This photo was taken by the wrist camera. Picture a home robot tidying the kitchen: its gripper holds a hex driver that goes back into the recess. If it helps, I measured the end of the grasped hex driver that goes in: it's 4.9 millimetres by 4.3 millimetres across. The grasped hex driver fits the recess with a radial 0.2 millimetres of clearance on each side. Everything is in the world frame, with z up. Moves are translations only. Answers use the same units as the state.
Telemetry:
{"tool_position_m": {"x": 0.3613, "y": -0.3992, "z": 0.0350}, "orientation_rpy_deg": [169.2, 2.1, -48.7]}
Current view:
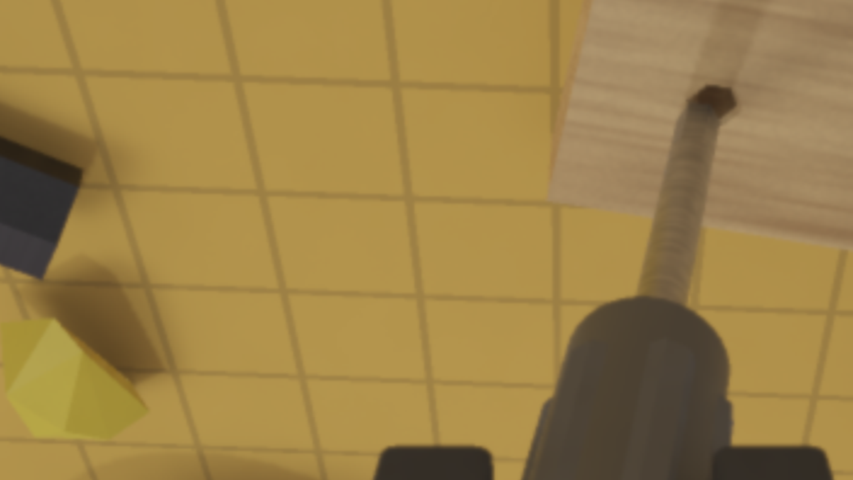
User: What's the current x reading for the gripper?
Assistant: 0.3613 m
